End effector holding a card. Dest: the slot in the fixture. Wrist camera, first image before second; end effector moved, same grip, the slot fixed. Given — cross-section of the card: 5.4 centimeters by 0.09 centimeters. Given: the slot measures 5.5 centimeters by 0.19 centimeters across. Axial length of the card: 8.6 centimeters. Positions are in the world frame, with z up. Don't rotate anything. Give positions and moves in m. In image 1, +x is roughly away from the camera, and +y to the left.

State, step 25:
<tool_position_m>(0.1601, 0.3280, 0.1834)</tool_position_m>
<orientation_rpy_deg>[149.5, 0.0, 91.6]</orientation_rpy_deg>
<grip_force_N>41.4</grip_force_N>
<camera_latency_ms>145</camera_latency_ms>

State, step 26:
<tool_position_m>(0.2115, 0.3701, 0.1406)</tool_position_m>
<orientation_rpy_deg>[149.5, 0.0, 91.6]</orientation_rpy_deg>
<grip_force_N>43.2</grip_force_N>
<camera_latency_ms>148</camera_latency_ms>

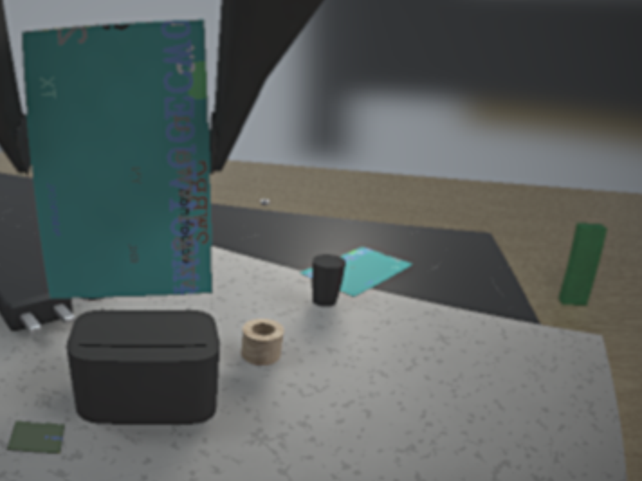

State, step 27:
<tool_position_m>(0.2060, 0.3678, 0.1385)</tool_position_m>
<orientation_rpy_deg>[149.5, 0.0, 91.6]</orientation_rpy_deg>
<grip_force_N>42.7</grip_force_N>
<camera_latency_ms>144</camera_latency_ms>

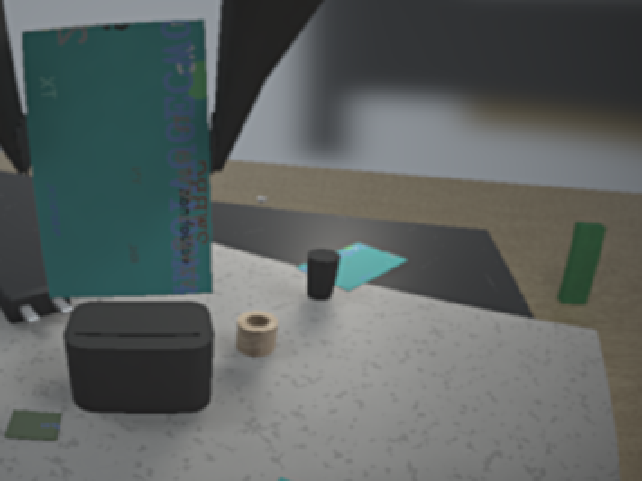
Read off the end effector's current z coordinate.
0.1385
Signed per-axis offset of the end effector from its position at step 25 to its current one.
(0.0459, 0.0398, -0.0449)
